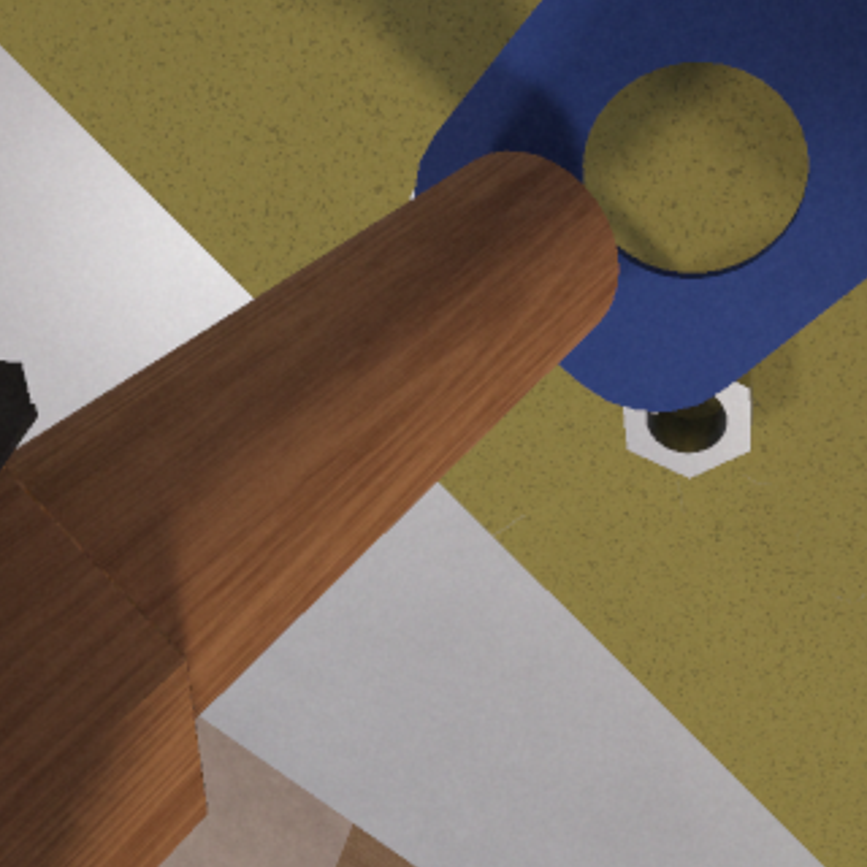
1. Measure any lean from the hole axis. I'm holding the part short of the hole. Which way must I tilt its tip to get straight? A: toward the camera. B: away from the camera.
B
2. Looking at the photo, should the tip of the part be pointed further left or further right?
It should be pointed further left.
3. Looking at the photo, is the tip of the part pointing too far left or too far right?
It's pointing too far right.
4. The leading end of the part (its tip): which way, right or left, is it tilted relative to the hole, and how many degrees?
Right, 16°
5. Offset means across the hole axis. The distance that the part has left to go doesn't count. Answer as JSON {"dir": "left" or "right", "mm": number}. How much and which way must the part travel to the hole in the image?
{"dir": "right", "mm": 18.9}
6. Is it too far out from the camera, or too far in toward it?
Too far out from the camera, 14.6 mm.
